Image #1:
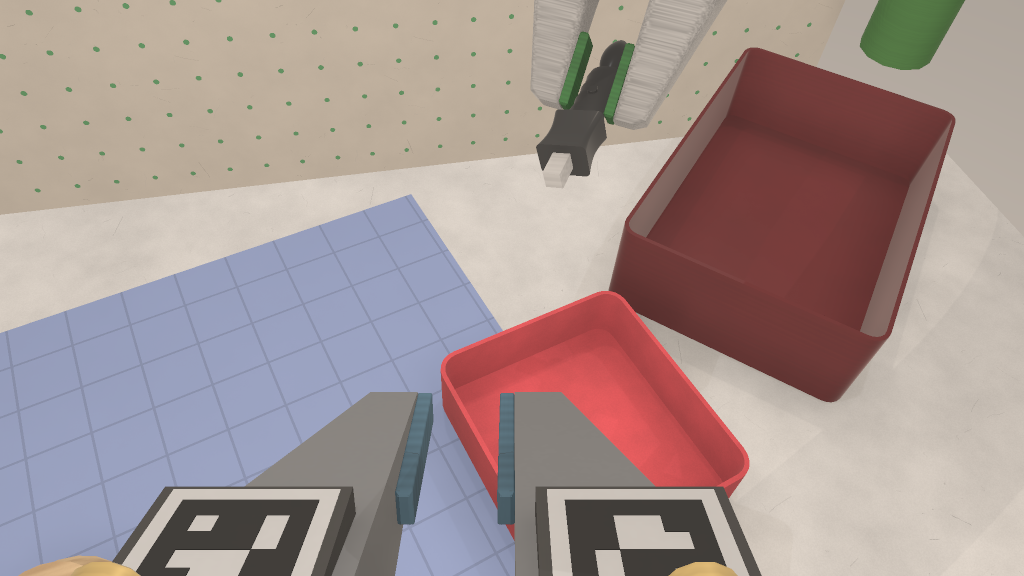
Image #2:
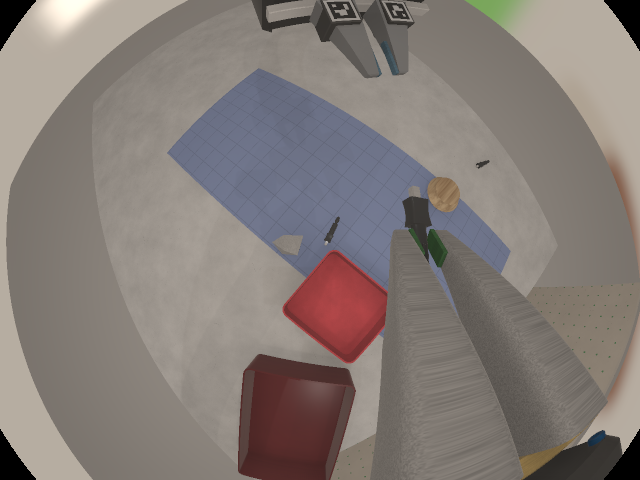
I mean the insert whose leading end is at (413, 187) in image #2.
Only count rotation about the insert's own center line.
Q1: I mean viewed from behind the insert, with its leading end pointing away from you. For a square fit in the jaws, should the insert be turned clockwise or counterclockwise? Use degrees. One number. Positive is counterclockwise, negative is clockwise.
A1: 16
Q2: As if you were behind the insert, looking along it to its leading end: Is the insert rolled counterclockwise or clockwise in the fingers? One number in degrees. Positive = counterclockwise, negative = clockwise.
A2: -16
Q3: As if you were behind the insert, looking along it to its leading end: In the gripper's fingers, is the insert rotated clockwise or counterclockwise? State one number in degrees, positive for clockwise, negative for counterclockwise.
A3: 16
